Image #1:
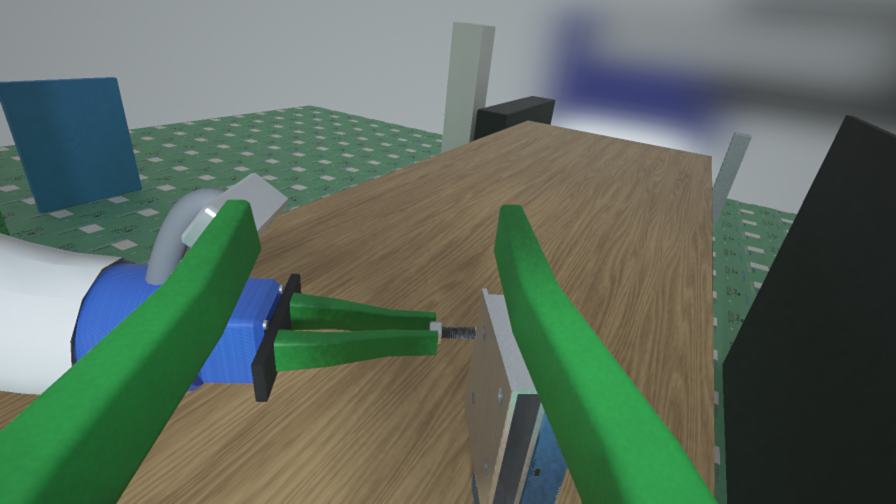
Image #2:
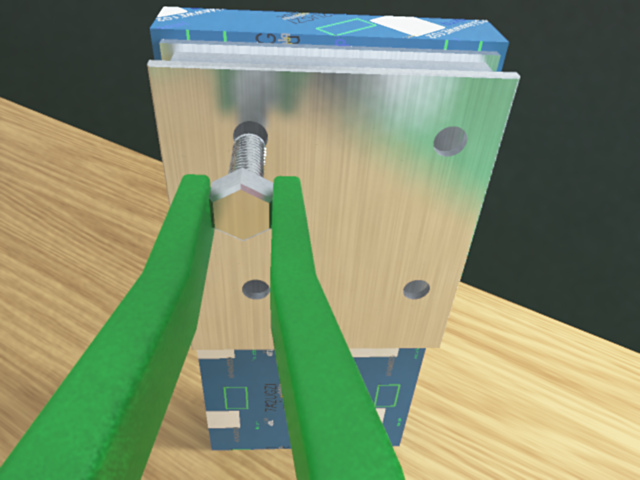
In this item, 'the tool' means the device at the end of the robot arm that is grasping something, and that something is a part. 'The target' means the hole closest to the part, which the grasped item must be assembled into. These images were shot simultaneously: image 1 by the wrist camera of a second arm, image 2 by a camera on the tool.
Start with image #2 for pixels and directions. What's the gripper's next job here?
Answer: It's lined up and straight, so slide it straight in.
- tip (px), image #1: (475, 333)
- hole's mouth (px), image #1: (484, 333)
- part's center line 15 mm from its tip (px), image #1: (450, 332)
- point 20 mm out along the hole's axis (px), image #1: (451, 332)
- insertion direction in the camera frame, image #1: [0.99, 0.05, 0.12]
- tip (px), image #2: (249, 147)
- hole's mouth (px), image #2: (250, 137)
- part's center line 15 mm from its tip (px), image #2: (245, 181)
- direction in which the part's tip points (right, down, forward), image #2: [-0.06, -0.62, 0.78]
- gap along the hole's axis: 5.4 mm
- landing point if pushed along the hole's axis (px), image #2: (250, 137)
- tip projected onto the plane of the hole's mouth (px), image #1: (484, 333)
